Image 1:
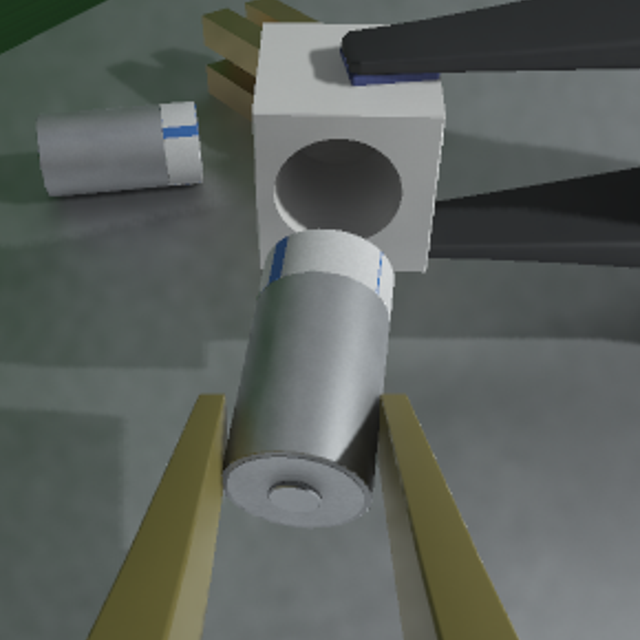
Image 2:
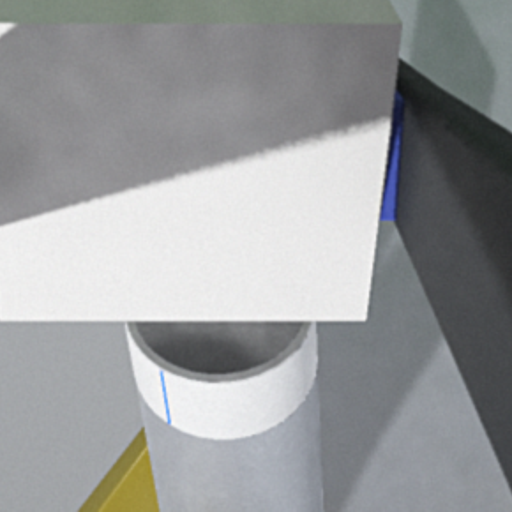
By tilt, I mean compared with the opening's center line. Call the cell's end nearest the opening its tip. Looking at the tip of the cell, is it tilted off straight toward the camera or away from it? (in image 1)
Toward
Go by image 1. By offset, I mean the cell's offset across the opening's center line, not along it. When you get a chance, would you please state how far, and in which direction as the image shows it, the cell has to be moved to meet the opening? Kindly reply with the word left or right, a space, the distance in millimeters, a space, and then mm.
right 1.6 mm
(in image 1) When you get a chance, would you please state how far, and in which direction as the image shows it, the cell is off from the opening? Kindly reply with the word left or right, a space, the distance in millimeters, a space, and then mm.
left 1.6 mm
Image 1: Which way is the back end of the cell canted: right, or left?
It's canted left.
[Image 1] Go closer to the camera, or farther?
Closer.
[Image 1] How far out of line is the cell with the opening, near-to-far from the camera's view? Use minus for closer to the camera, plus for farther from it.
+7.2 mm
